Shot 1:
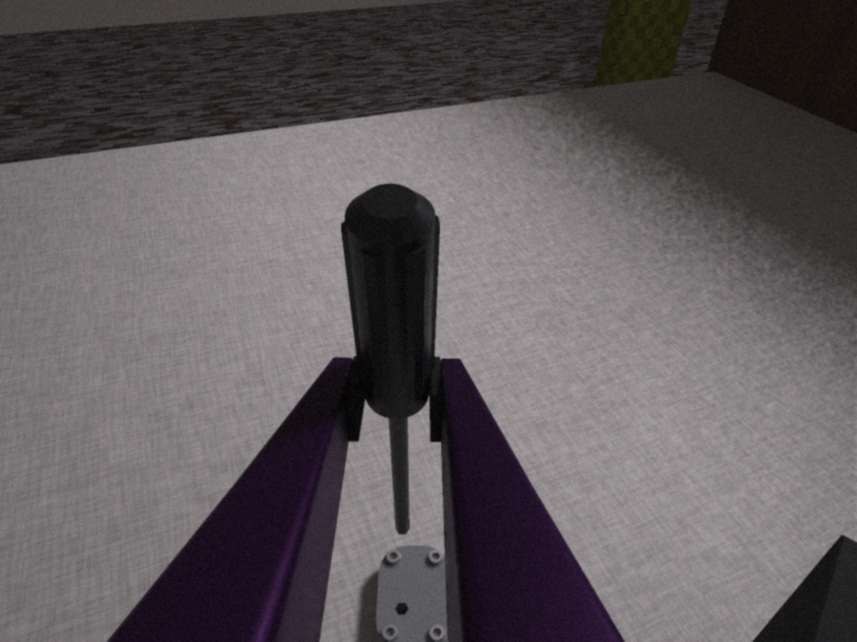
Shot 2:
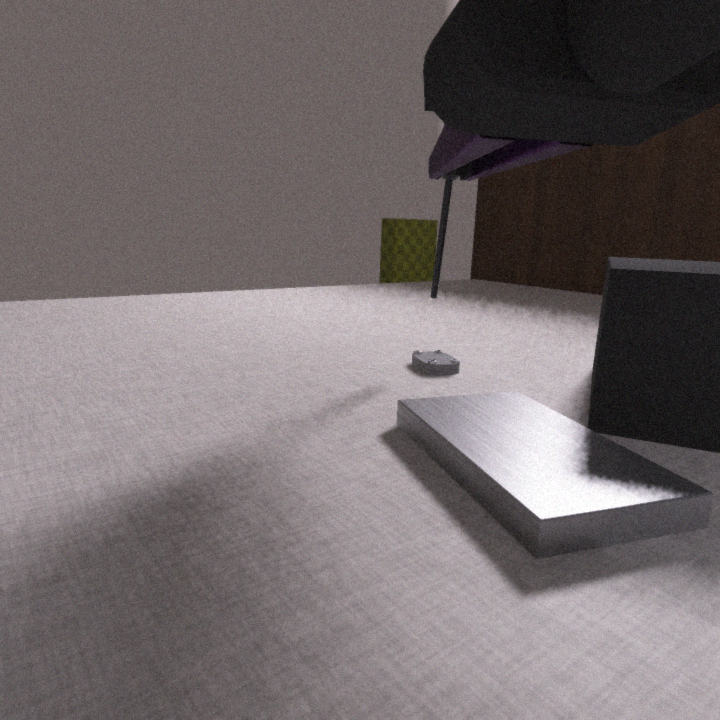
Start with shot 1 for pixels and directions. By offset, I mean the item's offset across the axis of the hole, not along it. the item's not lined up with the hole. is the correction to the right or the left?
to the left
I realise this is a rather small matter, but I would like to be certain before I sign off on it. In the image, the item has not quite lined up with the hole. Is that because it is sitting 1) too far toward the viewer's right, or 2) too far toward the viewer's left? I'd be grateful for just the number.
1
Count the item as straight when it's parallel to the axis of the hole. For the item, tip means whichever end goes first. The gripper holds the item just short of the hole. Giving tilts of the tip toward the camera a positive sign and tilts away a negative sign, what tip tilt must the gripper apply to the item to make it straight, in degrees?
+10.1°
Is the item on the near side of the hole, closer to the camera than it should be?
No
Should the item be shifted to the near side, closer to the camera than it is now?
Yes
